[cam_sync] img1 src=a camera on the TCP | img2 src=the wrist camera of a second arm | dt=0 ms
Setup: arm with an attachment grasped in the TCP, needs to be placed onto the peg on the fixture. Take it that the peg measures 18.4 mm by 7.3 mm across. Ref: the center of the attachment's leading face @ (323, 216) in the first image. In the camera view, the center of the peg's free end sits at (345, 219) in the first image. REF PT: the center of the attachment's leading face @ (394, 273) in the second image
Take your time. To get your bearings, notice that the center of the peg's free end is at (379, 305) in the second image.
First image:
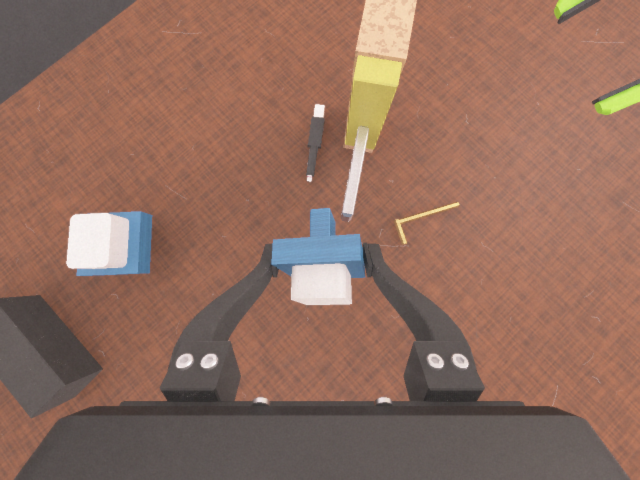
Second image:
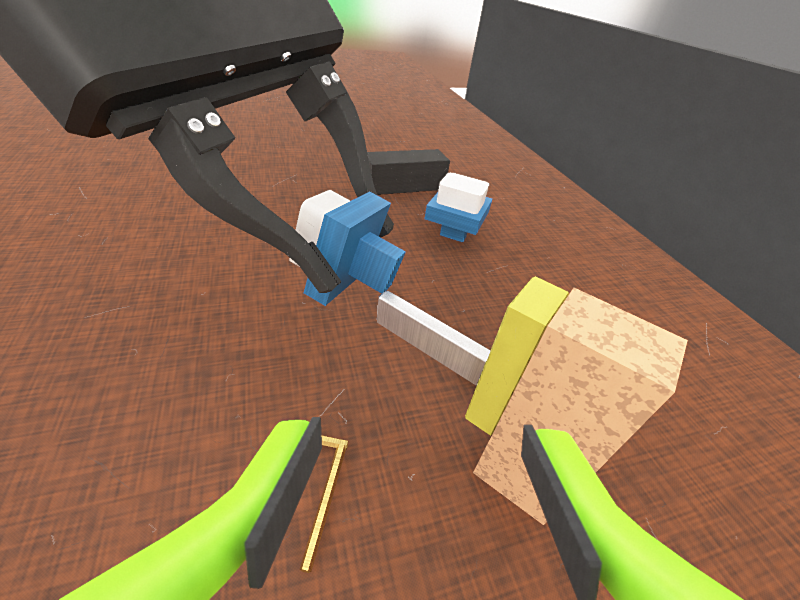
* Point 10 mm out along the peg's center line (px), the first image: (343, 234)
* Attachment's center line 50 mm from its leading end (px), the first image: (323, 298)
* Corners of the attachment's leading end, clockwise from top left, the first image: (309, 209), (329, 207), (335, 222), (318, 223)
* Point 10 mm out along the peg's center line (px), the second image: (364, 296)
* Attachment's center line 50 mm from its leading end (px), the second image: (313, 227)
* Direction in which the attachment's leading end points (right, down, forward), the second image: [0.86, 0.50, -0.13]
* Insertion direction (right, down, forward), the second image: [0.79, 0.46, -0.40]
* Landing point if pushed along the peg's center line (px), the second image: (399, 275)
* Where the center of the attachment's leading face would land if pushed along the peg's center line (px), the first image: (324, 211)
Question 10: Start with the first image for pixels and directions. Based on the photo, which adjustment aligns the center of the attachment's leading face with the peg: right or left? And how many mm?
Right, 14.3 mm
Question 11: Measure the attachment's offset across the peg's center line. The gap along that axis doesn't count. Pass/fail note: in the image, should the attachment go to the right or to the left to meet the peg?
To the right
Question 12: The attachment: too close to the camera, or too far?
Too close
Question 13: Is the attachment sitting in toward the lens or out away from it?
in
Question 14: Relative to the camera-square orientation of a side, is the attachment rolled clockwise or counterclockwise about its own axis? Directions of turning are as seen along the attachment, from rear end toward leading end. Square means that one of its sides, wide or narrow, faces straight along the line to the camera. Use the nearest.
Counterclockwise
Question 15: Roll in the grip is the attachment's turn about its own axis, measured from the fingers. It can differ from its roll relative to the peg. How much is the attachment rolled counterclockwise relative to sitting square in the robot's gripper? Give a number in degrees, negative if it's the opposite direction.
11
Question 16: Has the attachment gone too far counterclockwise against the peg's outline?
Yes
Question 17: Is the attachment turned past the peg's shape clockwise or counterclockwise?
counterclockwise
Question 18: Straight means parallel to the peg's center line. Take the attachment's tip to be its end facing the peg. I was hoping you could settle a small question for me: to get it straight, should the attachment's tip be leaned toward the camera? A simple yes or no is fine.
Yes
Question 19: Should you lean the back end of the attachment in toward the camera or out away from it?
away
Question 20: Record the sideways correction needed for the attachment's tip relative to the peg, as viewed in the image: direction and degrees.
Right, 11°
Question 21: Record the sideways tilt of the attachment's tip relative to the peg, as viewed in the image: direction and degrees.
Left, 11°
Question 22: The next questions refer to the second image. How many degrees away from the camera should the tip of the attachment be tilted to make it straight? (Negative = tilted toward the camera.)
-16°
